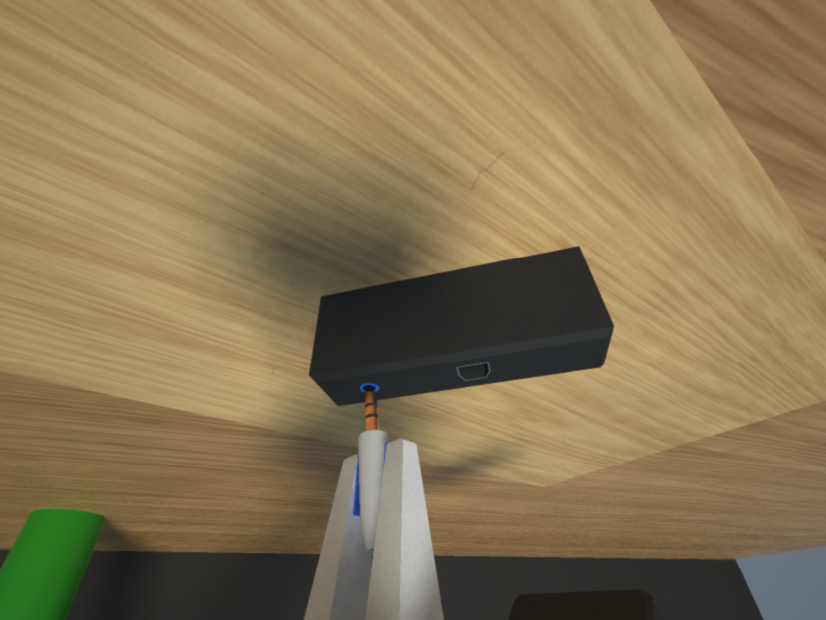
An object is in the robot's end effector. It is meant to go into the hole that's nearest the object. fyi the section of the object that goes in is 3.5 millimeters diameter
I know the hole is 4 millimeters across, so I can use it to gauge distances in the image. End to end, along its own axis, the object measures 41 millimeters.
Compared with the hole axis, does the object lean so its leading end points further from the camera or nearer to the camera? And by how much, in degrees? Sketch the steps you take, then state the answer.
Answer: If it were straight, the object would be seen about 63° from end-on
It's seen about 58° from end-on
Its rear end leans 63 - 58 = 5° nearer to the camera, so its leading end points further from the camera
Final answer: Further, 5°
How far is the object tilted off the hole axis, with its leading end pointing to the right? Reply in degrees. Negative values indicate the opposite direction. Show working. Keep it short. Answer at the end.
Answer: Leading end at (370, 393)
30 mm back along its center line: (376, 497)
If it were straight, that would be at (366, 501)
The difference has a component of 9.8 px to the right
At about 4.05 px/mm, that's 9.8 / 4.05 = 2.4 mm
Its rear end leans asin(2.4 / 30) = 5° that way, so its leading end points to the left
Final answer: -5
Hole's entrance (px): (369, 388)
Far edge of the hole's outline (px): (369, 391)
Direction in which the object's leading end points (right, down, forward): [-0.13, -0.74, 0.66]
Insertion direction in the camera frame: [-0.04, -0.79, 0.61]
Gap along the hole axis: 1.4 mm
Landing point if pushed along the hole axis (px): (371, 388)
